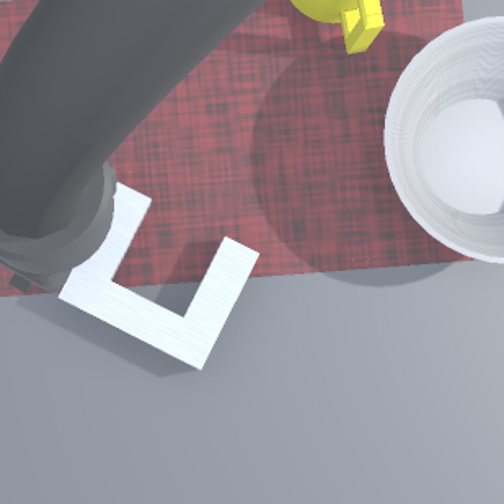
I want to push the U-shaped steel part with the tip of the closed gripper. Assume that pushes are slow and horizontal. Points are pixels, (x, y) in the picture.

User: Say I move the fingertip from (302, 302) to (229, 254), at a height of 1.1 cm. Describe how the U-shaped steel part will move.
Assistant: It slides, and turns counterclockwise by about 15° (seen from above).
